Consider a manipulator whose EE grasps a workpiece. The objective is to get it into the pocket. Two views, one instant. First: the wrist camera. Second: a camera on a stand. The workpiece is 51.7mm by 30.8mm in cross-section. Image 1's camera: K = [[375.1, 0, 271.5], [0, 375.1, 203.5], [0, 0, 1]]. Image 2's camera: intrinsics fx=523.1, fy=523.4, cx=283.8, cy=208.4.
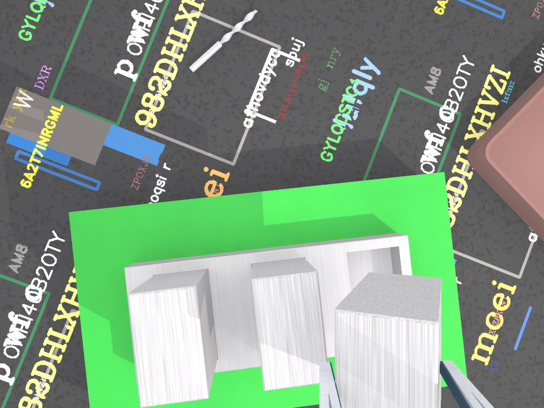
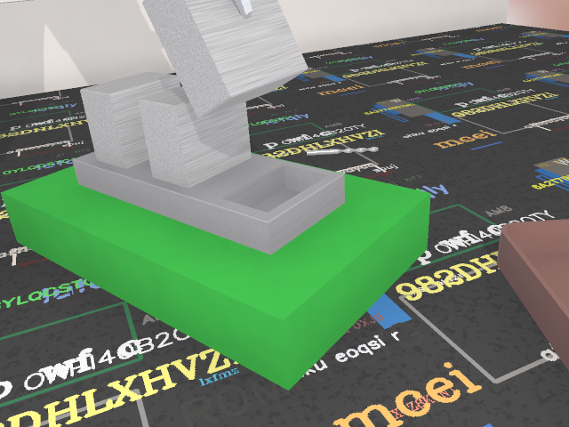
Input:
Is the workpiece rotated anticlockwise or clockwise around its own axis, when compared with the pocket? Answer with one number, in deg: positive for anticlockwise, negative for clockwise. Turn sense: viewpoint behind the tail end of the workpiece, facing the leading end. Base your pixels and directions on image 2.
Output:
-6.0
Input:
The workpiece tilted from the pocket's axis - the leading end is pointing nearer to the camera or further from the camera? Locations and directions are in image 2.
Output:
Nearer
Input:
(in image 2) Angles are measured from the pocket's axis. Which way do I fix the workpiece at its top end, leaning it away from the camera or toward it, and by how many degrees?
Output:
Toward the camera, 20.0°
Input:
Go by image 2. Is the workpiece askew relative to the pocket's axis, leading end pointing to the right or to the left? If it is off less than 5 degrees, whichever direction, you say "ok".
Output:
Right
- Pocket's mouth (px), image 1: x=377, y=293
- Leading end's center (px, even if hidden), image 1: x=404, y=331
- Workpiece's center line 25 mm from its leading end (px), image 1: x=397, y=353
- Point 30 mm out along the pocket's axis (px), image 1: x=397, y=307
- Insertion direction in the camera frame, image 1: [-0.05, 0.01, 1.00]
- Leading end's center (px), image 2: x=254, y=94
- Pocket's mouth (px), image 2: x=276, y=186
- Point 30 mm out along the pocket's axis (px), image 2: x=272, y=132
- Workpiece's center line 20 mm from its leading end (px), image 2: x=236, y=56
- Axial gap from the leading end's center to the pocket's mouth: 50.3 mm
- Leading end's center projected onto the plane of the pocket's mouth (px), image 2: x=263, y=187
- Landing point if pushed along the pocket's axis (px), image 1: x=369, y=302
